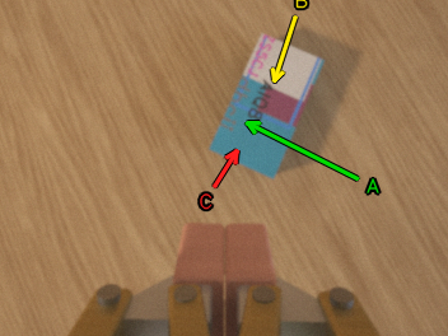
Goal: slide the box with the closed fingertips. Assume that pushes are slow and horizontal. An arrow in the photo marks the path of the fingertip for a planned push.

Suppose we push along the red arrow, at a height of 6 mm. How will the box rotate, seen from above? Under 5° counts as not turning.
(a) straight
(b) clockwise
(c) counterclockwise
a

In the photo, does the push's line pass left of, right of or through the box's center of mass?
Through it

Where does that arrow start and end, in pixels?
From (214, 186) to (236, 151)
